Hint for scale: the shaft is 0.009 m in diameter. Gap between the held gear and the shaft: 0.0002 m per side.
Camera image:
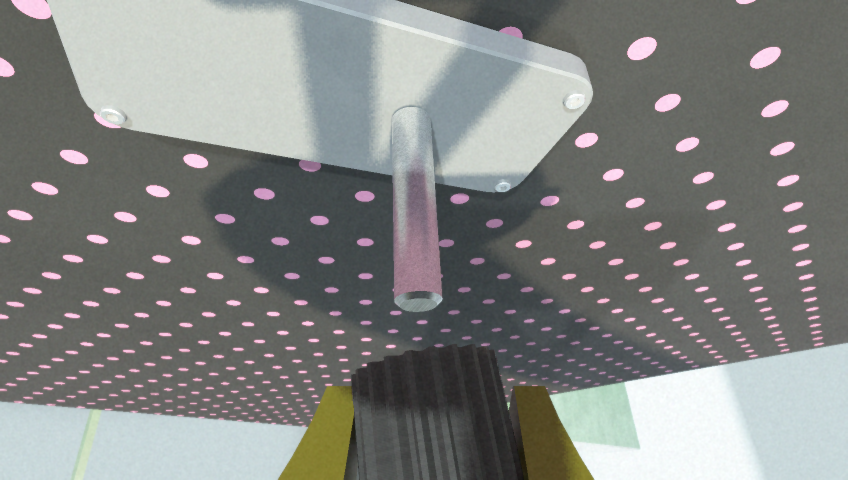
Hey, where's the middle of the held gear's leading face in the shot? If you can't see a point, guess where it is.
(424,367)
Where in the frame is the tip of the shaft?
(418,305)
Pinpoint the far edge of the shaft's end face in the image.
(418,311)
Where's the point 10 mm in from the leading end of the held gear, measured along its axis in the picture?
(433,428)
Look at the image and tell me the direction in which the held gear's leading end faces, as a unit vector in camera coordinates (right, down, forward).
[-0.17, -0.87, 0.47]
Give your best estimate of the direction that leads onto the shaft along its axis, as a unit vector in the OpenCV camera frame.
[-0.05, -0.87, 0.48]
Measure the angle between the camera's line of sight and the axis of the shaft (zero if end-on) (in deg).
69.3
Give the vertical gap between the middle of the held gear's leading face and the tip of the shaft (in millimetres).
12
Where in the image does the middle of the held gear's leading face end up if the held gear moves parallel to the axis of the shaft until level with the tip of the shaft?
(421,303)
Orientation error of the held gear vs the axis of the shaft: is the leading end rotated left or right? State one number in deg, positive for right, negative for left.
-6.5
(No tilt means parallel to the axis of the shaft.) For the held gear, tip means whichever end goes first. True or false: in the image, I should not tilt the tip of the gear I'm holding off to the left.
True
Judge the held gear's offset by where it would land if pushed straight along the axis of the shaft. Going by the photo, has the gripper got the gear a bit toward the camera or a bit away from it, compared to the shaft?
A bit toward the camera, 1 mm.
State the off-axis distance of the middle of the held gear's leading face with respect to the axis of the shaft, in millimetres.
1
